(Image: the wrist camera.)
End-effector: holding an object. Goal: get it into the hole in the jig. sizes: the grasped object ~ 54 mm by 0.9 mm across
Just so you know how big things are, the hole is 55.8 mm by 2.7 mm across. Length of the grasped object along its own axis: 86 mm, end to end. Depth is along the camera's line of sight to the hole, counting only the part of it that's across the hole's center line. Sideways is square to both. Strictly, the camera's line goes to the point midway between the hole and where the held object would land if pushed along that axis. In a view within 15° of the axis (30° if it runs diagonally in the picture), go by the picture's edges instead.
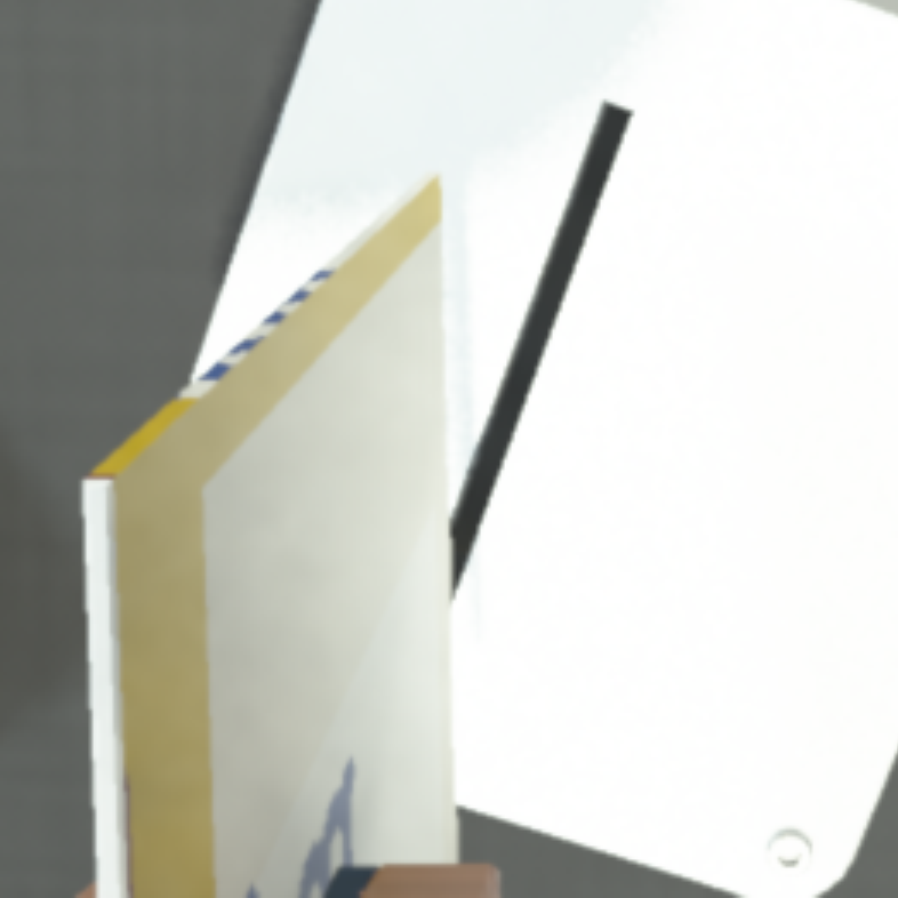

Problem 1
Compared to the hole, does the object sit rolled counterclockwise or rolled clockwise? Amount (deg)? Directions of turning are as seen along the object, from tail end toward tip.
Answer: counterclockwise, 21 degrees
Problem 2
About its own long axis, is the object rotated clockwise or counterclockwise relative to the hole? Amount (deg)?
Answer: counterclockwise, 21 degrees
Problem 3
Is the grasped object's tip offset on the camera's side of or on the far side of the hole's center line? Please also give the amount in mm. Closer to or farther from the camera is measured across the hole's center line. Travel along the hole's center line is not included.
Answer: far side, 0.3 mm
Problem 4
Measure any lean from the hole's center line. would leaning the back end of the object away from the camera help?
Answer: yes
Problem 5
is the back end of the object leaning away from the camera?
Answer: no
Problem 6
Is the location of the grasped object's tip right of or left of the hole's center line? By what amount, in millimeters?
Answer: left, 0.3 mm
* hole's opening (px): [503, 418]
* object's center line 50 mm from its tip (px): [320, 852]
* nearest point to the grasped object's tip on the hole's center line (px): [449, 554]
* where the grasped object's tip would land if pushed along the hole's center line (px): [499, 420]
